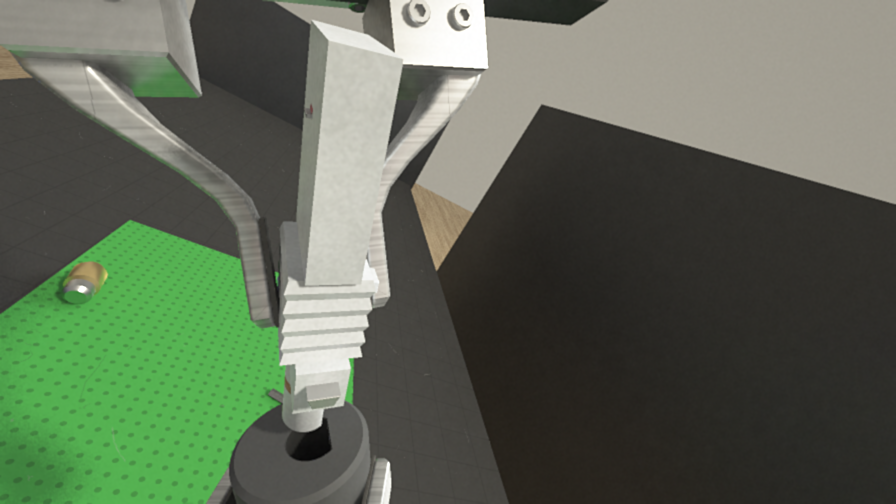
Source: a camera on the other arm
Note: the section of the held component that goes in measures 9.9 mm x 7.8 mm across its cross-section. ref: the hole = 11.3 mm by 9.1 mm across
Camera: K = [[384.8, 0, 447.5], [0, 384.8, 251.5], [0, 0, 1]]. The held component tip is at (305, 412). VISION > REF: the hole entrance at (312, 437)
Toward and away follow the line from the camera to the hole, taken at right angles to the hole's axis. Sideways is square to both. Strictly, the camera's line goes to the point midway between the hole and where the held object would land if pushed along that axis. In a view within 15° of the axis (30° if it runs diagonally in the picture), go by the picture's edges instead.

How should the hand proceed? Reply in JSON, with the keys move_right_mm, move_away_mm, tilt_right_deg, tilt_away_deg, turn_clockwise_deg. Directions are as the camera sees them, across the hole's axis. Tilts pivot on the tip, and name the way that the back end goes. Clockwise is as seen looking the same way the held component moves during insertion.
{"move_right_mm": 0.6, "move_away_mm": -3.3, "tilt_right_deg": -9, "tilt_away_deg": 11, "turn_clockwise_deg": 0}
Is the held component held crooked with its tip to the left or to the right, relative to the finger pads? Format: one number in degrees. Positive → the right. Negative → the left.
-10
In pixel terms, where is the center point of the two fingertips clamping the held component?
(324, 312)
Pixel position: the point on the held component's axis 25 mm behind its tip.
(315, 332)
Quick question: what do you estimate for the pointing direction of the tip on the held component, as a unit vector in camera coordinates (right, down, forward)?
[-0.26, 0.83, 0.50]
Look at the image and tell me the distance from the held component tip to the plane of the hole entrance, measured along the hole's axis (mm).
4.7
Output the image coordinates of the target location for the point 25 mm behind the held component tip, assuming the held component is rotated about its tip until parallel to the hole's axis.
(290, 320)
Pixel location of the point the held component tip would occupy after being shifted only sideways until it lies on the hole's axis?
(310, 422)
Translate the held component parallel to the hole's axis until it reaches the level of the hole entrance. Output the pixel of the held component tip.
(308, 427)
